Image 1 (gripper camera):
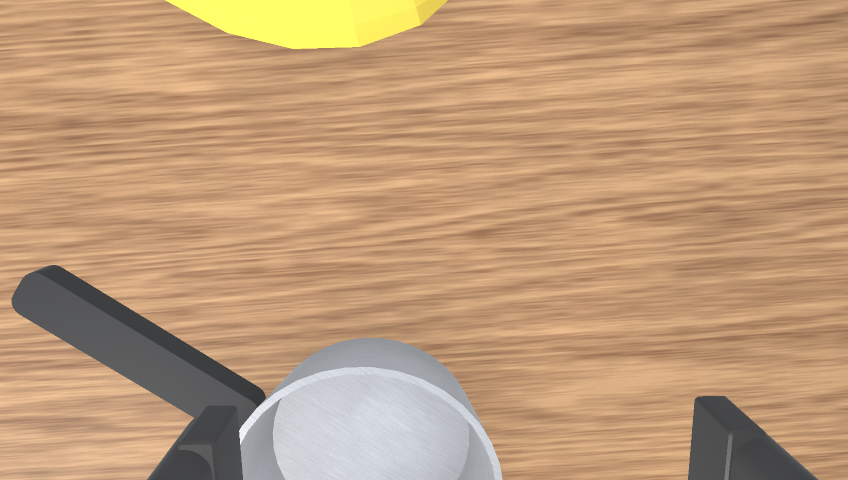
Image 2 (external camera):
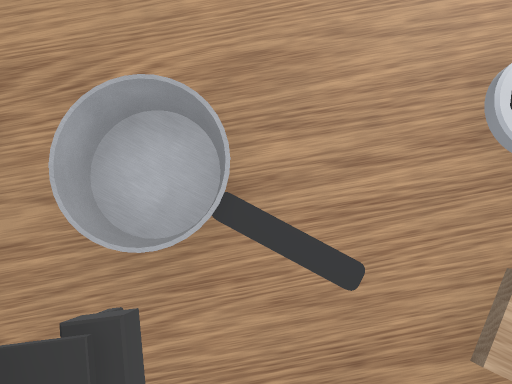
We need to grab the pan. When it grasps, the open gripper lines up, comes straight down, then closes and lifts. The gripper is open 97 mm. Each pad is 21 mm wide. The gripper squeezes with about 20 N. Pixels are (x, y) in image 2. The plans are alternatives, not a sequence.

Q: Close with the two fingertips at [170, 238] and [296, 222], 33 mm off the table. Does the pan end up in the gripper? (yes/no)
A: no

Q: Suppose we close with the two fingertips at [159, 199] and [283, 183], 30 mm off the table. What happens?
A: It swings in the fingers, since they grip too far from its center of mass.
